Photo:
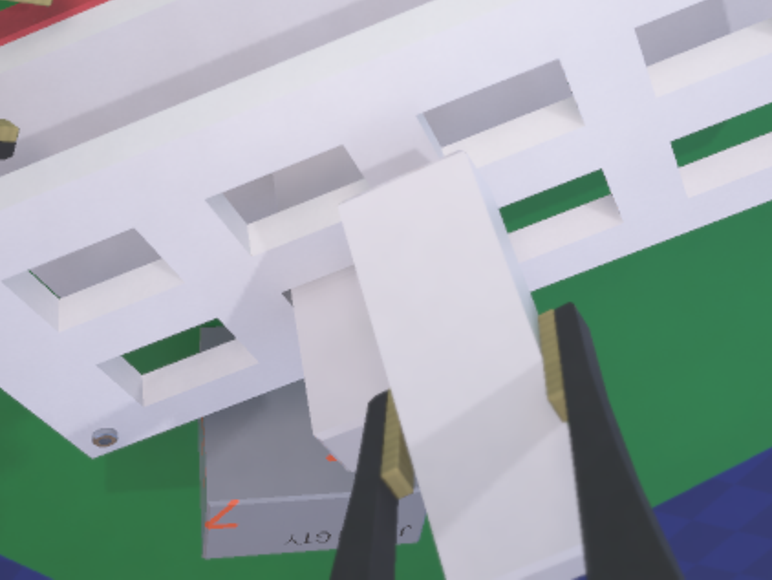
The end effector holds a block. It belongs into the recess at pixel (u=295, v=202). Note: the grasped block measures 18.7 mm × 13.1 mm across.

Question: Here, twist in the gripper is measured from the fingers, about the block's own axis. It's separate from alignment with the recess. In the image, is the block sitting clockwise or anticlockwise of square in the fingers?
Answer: clockwise
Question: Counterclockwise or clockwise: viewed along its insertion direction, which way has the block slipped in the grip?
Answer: It has slipped clockwise in the grip.
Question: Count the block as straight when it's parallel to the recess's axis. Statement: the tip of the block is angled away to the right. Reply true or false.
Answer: false
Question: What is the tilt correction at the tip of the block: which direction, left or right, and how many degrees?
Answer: Right, 4°
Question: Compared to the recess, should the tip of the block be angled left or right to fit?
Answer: Right.
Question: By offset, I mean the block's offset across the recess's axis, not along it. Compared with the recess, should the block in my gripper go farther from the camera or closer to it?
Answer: It should go farther from the camera.
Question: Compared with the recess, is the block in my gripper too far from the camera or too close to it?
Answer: It's too close to the camera.
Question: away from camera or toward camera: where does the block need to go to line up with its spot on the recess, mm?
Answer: away from camera, 4.7 mm
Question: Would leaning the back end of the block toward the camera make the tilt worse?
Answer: No
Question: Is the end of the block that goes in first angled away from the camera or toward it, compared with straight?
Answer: toward
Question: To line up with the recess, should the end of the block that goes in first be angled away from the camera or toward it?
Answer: away
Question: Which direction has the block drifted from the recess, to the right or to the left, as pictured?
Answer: It has drifted to the right.
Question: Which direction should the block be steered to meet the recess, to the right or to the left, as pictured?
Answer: It should be steered to the left.
